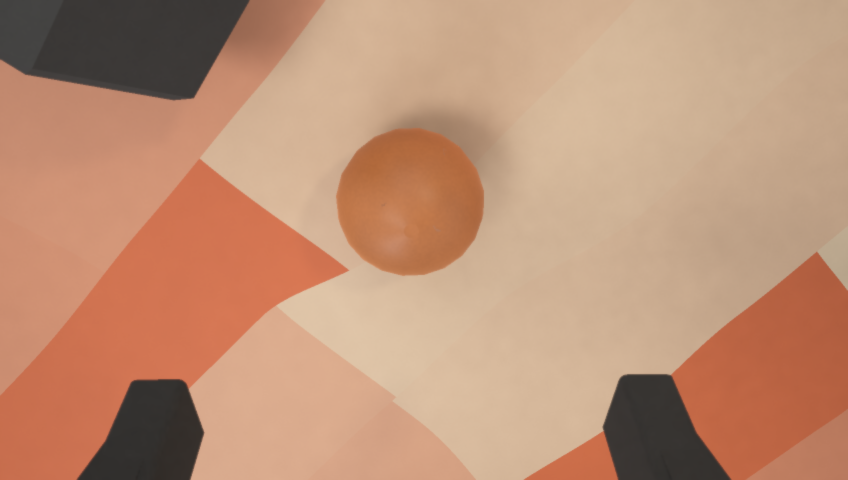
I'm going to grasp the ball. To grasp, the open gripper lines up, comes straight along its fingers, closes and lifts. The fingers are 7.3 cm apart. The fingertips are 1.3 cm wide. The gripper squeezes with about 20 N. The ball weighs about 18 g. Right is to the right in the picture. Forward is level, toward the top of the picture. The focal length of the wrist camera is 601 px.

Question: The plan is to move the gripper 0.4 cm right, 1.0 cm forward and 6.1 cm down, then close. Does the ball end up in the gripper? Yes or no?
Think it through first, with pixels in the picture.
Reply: Open fingertips: (279, 223) and (555, 223)
Their height above the table: 2.2 cm
Way in: clear.
The fingers overlap it by 1.6 cm from their tips.
Width at the pads: 3.7 cm
Once gripped, the pads press on it about 10° from head-on.
Weight: about 18 g
Center of mass: (410, 202)
The pads can hold that.
Answer: Yes

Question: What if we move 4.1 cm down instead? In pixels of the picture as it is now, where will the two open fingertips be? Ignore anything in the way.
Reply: (251, 293) and (556, 291)

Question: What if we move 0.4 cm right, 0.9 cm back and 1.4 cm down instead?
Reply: (246, 398) and (603, 394)
